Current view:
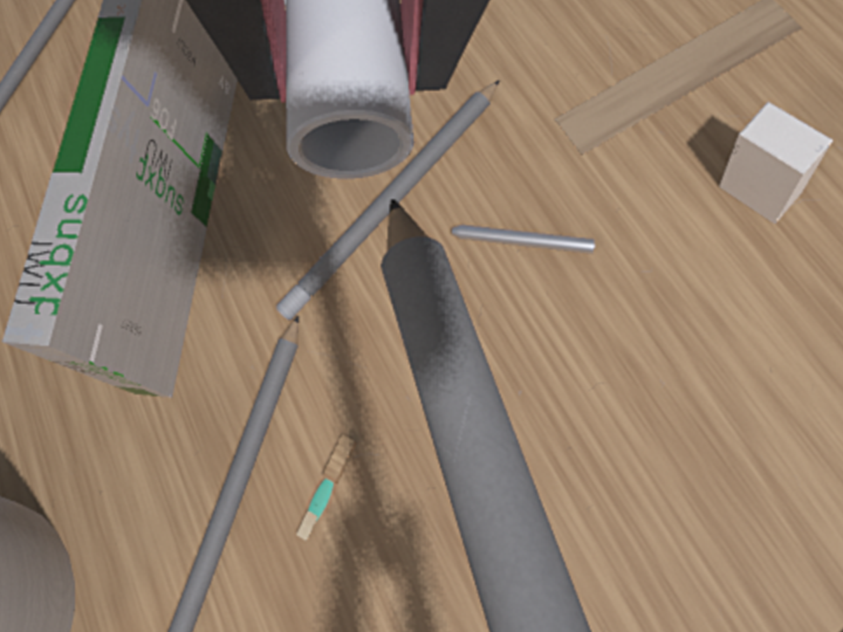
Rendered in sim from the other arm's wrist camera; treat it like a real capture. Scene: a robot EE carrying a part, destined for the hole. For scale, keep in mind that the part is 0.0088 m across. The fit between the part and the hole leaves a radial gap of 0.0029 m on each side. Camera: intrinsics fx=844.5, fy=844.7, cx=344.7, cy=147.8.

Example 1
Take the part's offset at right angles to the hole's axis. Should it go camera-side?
Yes.
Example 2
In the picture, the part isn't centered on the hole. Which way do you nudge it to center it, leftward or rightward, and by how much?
Leftward, 5.6 mm
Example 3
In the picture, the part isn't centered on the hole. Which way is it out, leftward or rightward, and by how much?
Rightward, 5.6 mm
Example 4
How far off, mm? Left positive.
-5.6 mm
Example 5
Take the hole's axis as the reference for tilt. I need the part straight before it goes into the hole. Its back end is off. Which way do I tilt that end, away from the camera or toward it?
Away from the camera.
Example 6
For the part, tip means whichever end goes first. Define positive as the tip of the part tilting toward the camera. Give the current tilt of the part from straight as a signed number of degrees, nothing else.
-17.7
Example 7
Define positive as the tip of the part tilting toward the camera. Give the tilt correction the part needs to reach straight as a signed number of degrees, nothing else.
17.7
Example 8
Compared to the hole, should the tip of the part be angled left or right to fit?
Right.
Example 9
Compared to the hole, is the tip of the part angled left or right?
Left.
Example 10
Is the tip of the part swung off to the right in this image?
No.
